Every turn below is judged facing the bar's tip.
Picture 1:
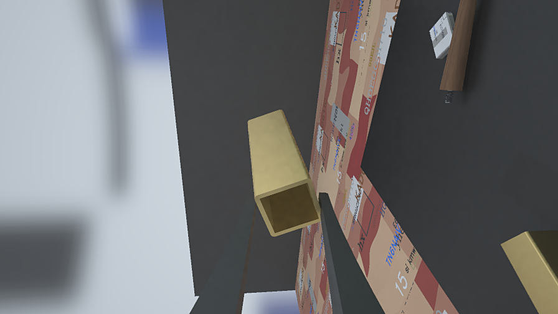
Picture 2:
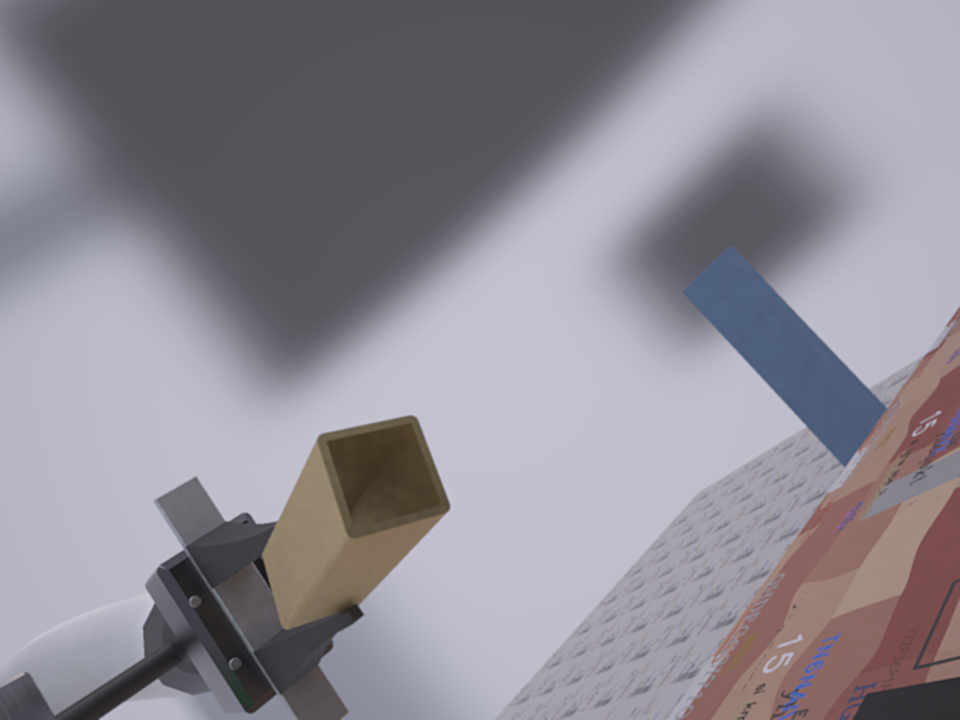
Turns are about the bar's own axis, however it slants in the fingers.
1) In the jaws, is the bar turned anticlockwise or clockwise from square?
Clockwise
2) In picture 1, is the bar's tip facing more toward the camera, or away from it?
Away
